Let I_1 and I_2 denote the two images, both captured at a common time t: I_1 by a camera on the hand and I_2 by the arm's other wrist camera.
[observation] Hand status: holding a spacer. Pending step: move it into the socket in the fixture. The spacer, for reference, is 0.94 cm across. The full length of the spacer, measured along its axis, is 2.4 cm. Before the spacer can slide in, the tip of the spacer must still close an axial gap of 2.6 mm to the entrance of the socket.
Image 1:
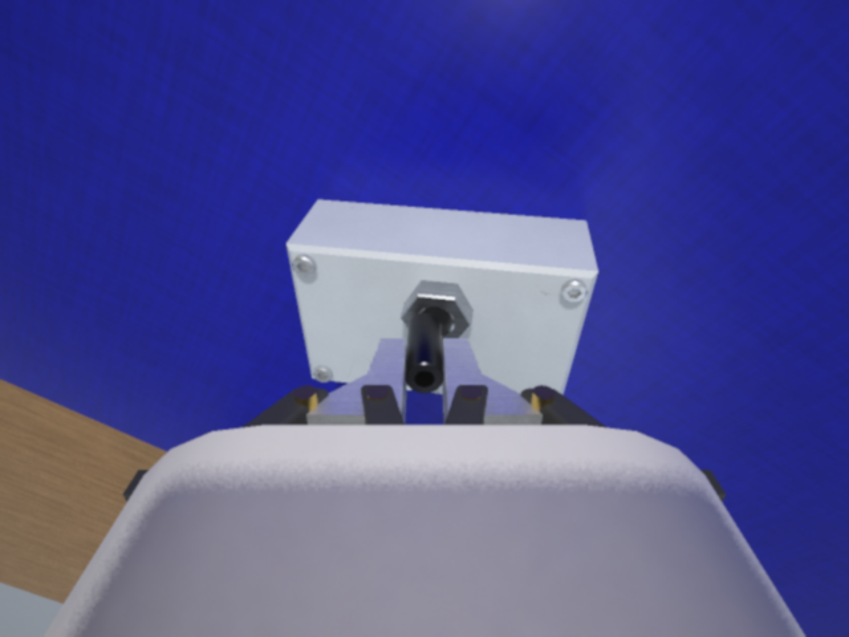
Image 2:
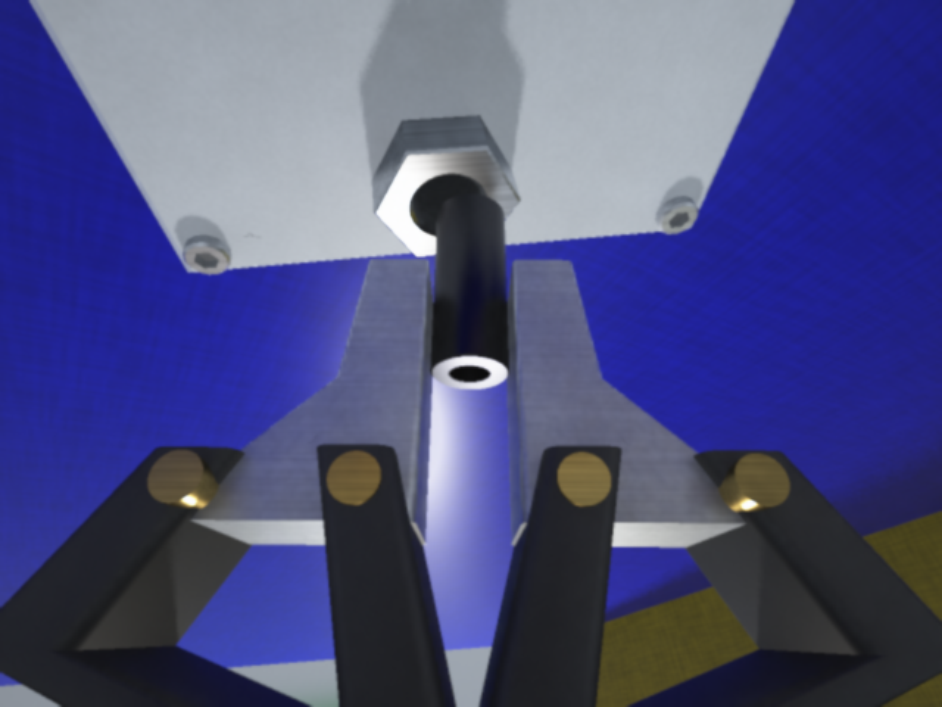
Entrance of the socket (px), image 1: [435, 322]
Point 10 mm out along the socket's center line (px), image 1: [430, 345]
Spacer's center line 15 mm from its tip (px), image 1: [424, 357]

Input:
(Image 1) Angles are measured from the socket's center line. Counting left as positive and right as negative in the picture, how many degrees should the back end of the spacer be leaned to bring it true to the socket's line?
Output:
7°

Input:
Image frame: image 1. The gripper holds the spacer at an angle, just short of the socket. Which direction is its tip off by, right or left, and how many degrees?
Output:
Left, 7 degrees
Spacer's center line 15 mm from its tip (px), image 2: [470, 310]
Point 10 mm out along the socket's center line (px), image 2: [457, 257]

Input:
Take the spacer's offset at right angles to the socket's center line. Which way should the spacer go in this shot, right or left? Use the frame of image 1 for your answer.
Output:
It should go right.

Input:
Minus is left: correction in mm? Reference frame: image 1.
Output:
2.8 mm
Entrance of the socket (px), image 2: [448, 207]
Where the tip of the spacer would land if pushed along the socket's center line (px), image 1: [425, 321]
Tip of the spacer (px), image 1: [424, 327]
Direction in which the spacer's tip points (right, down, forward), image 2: [0.01, -0.89, 0.46]

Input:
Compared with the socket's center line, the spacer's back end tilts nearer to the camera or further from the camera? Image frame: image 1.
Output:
Nearer
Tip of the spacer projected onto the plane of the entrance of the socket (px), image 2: [468, 205]
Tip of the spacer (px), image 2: [470, 218]

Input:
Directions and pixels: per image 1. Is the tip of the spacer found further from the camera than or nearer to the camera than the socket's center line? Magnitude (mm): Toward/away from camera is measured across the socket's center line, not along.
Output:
0.4 mm further

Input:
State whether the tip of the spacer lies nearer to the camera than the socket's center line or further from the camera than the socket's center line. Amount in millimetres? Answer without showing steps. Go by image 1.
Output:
0.4 mm further

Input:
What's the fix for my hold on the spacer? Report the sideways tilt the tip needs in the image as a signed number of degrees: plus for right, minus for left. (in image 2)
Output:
-9°

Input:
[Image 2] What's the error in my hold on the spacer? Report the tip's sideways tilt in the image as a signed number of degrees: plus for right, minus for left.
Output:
9°
